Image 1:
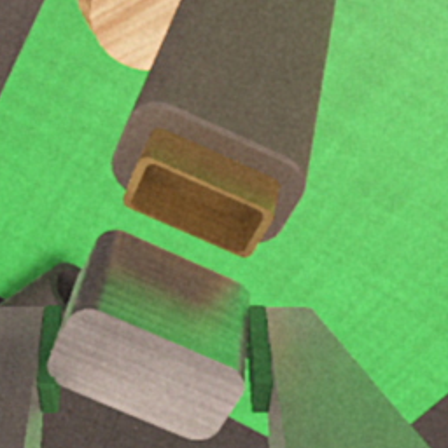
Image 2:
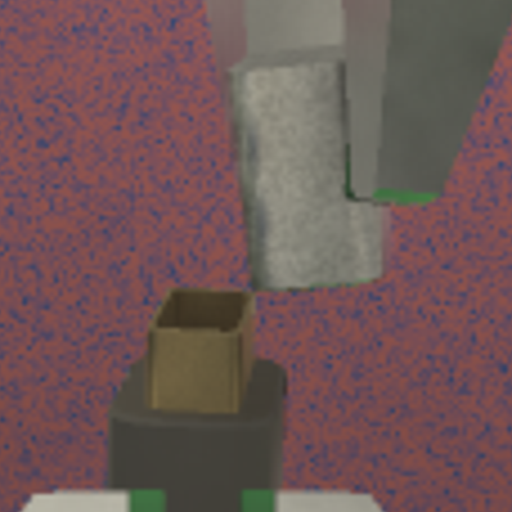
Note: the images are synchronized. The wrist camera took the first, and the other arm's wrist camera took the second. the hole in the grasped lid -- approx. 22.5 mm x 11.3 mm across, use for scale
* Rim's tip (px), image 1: (196,209)
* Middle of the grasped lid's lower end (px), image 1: (163,290)
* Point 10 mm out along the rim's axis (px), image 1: (184,250)
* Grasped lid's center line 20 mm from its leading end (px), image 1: (146,370)
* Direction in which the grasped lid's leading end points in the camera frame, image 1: [0.12, -0.57, 0.81]
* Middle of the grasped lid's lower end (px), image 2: (325,266)
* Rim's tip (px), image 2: (203,309)
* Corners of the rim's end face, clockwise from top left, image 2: (169,286), (256,290), (241,335), (145,330)
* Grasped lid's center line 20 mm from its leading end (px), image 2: (305,71)
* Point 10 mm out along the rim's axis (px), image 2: (206,215)
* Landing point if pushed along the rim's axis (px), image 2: (322,314)
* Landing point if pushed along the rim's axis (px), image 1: (170,269)
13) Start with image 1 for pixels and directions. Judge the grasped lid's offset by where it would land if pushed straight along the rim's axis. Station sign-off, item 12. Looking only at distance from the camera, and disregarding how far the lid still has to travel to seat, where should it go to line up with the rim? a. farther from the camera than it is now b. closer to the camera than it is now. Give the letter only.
b
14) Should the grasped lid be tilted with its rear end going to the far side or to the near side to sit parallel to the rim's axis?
Far side
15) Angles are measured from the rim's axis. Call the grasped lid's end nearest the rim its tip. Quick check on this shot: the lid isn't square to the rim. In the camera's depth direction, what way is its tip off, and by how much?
Away from the camera, 8°
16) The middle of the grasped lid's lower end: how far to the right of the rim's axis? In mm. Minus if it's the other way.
-1.2
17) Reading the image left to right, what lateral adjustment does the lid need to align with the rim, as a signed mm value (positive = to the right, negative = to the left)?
+1.2 mm
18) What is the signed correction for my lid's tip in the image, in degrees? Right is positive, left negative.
3°
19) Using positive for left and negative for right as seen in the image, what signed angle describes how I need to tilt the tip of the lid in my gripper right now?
-3°
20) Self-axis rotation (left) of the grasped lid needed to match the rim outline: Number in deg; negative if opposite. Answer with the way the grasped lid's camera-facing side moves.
2
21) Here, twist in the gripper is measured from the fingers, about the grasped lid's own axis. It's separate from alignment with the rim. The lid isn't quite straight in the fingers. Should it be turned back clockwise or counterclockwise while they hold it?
It should be turned back counterclockwise, 24 degrees.
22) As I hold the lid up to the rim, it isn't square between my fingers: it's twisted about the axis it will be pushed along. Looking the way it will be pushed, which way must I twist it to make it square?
Counterclockwise
